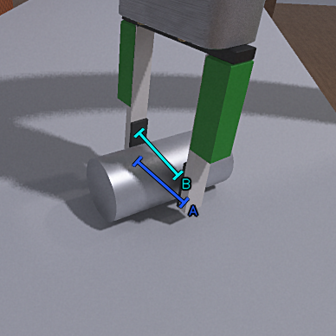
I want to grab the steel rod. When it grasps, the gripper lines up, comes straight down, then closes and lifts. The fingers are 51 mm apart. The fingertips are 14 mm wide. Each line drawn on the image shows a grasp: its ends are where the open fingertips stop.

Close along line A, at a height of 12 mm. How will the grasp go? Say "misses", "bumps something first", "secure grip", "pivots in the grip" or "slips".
secure grip
